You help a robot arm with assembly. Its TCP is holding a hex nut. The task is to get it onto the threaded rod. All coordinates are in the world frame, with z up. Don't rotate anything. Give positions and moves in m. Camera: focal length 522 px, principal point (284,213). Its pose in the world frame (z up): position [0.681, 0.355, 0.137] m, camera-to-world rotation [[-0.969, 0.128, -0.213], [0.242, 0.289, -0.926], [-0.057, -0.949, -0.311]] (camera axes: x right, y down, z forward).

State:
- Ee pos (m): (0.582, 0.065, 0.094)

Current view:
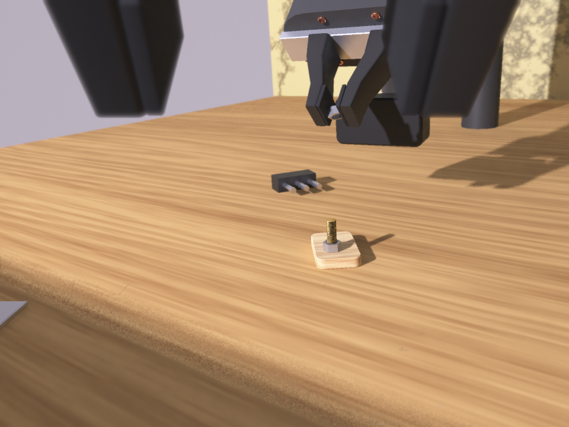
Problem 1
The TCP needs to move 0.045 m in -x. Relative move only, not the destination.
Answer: (-0.045, 0.000, 0.000)
